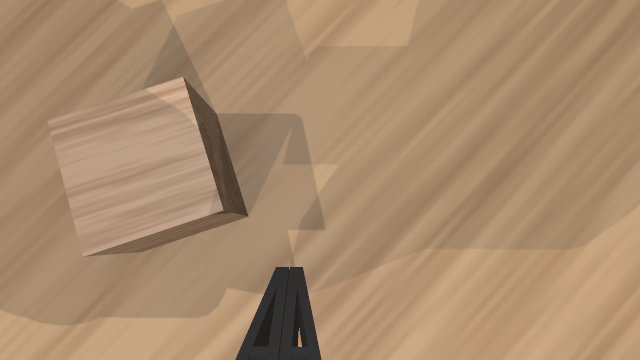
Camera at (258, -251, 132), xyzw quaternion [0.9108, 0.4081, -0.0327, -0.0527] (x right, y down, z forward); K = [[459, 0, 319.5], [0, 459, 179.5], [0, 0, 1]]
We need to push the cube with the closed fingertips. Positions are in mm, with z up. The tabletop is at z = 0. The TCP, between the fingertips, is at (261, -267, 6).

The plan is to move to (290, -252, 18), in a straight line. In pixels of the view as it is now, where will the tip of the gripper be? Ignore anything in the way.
(415, 342)

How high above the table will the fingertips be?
18 mm

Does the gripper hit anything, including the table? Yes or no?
No

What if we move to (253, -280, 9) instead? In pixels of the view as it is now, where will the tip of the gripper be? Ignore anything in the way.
(234, 298)

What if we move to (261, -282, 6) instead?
(247, 324)

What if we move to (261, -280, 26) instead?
(241, 333)
